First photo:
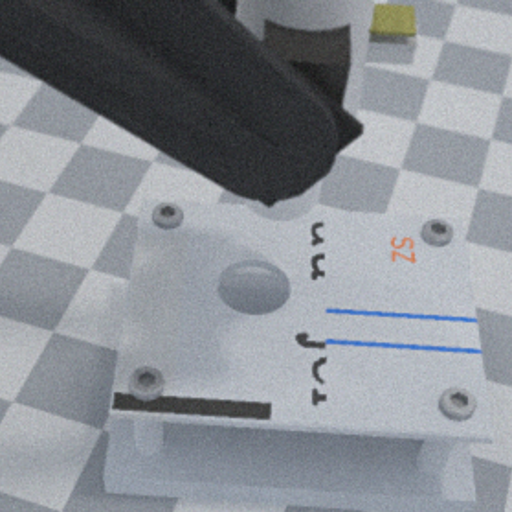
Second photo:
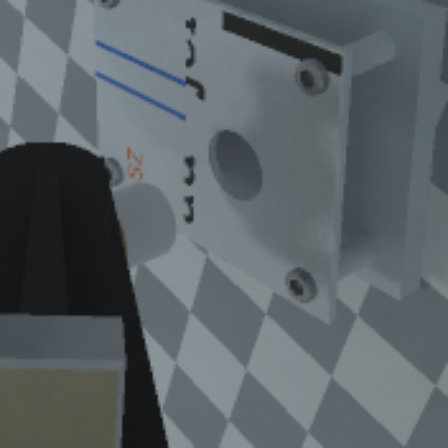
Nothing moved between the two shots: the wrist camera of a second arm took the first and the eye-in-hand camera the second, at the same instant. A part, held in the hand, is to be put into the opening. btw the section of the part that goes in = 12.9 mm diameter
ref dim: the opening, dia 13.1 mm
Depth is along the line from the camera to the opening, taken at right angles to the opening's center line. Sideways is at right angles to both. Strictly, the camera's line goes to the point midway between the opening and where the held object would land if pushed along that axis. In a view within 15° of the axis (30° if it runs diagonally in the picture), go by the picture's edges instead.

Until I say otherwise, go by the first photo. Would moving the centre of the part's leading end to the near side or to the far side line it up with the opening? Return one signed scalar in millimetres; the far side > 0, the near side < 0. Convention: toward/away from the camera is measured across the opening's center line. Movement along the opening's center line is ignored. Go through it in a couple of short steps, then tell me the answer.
The first photo: tip at (279, 192), opening at (253, 286)
The second photo: tip at (152, 217), opening at (234, 165)
Let g be the gap along the axis, d the offset away from the first photo's camera, and s the offset to the right in the first photo
s ≈ 2.4 mm
In the first photo it looks 15.3 mm out along the axis: 0.69 g + 0.73 d - 0.01 s = 15.3
In the second photo it looks 2.0 mm across the axis (down is positive): 0.73 d - 0.68 s = 2.0
Solving: g = 16.9 mm, d = 5.0 mm
So: -5.0

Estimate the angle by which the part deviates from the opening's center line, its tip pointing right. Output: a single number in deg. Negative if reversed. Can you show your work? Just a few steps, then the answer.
Tip at (279, 192)
30 mm back along its center line: (302, 25)
If it were straight, that would be at (301, 14)
The difference has a component of 2.5 px right
At about 7.57 px/mm, that's 2.5 / 7.57 = 0.3 mm
Its back end leans asin(0.3 / 30) = 1° that way, so its tip points left
So: -1

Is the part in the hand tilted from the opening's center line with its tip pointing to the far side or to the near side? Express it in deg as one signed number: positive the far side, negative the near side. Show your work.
If it were straight, the part would be seen about 50° from end-on
It's seen about 45° from end-on
Its back end leans 50 - 45 = 5° to the near side, so its tip points to the far side
So: 5
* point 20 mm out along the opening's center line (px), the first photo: (263, 197)
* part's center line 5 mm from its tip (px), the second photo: (129, 226)
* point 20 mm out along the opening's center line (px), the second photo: (148, 205)
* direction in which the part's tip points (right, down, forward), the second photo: [0.80, -0.18, 0.57]
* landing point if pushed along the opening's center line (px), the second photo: (223, 183)
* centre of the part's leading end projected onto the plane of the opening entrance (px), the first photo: (269, 267)
